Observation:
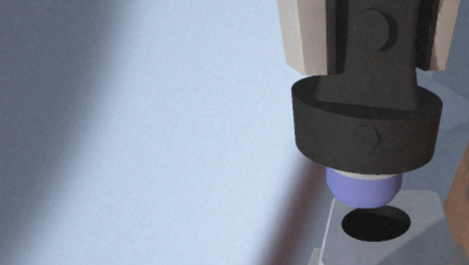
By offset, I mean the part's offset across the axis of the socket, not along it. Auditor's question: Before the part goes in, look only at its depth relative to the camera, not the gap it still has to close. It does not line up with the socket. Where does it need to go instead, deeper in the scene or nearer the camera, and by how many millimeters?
Deeper in the scene, 1.4 mm
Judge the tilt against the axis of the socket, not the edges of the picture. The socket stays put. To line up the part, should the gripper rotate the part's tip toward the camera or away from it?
Rotate the tip 3° toward the camera.
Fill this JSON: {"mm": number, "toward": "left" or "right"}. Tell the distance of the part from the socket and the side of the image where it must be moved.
{"mm": 3.6, "toward": "right"}
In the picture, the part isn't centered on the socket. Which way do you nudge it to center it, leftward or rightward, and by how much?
Rightward, 3.6 mm
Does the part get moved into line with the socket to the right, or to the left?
right
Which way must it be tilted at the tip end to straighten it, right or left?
right
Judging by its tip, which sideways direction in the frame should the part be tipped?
Right
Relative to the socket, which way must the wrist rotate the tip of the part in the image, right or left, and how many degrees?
Right, 6 degrees
